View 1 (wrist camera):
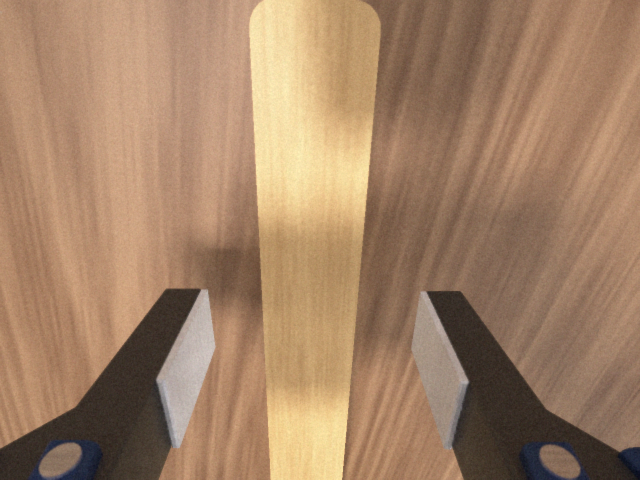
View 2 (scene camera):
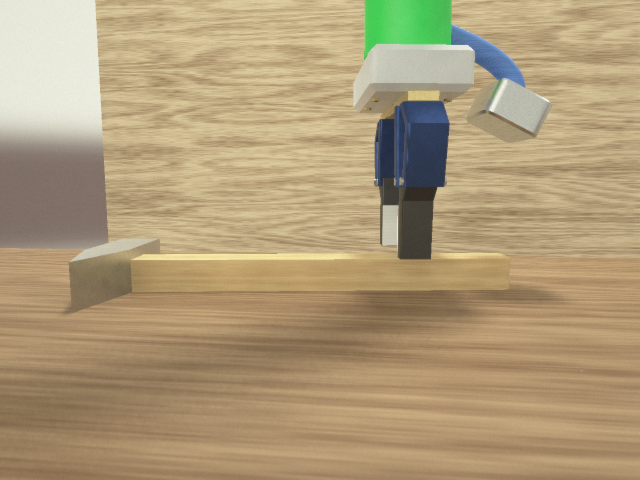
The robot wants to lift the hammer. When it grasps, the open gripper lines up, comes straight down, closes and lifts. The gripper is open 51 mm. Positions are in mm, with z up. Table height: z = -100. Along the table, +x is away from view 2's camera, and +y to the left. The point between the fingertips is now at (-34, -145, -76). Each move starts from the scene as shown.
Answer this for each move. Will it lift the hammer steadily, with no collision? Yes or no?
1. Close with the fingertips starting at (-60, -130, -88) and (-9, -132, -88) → No
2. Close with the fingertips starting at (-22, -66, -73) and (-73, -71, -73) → No
